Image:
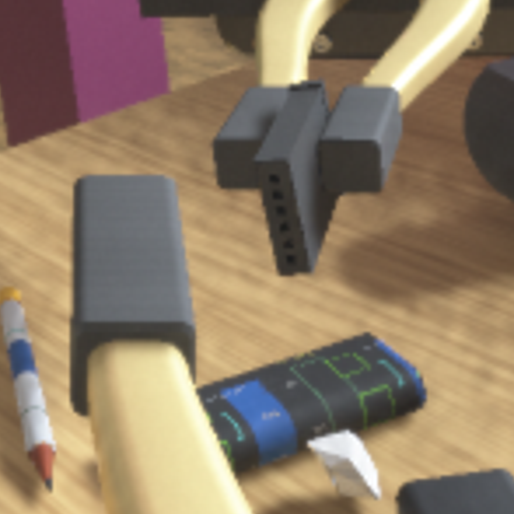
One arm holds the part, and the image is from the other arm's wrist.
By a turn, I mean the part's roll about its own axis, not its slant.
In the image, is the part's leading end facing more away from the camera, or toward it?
Toward
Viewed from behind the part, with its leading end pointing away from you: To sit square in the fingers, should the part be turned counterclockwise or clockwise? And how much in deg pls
Counterclockwise, 5.2°
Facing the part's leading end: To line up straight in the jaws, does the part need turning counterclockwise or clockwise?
Clockwise
